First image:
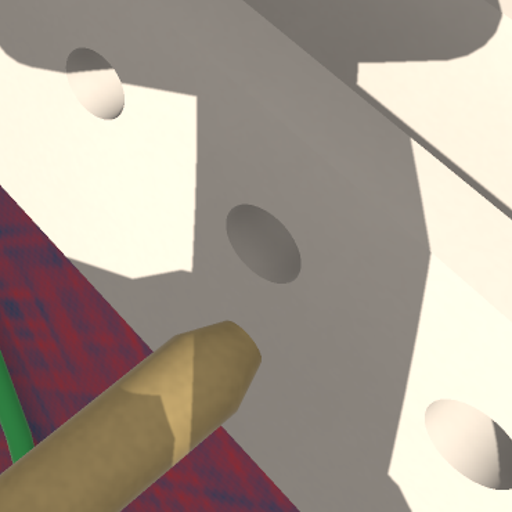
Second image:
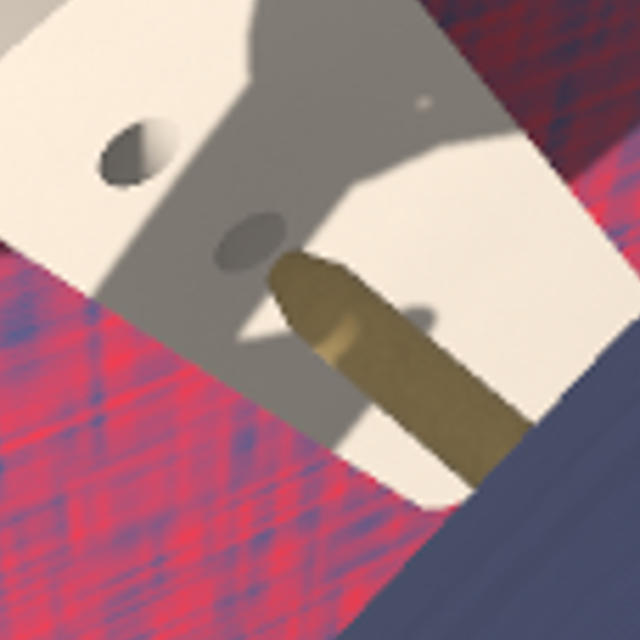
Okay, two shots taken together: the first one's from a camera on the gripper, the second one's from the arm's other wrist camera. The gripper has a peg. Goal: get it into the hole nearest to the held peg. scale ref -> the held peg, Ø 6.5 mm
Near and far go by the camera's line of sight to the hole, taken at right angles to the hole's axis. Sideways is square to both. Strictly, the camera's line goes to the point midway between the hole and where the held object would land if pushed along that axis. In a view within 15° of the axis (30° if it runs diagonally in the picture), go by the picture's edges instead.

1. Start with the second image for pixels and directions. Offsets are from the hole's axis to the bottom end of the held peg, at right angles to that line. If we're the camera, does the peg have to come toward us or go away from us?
away from us
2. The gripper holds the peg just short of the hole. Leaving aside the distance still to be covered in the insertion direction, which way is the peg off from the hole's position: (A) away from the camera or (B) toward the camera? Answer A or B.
B
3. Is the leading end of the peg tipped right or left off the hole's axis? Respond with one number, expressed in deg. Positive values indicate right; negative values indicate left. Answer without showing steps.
-12
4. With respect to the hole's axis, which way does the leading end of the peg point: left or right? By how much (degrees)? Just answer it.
Left, 12°
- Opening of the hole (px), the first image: (262, 244)
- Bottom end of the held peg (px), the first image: (241, 342)
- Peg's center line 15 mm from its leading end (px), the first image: (88, 469)
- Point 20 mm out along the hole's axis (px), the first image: (82, 386)
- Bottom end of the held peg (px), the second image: (285, 269)
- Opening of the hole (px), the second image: (251, 242)
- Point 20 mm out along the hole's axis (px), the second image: (378, 421)
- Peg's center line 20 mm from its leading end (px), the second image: (463, 423)
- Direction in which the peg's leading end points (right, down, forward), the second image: [-0.73, -0.54, 0.40]
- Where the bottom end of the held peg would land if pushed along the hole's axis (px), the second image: (244, 210)
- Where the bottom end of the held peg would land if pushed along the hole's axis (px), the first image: (296, 295)
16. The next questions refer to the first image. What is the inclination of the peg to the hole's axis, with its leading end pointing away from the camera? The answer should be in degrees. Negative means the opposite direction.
-12
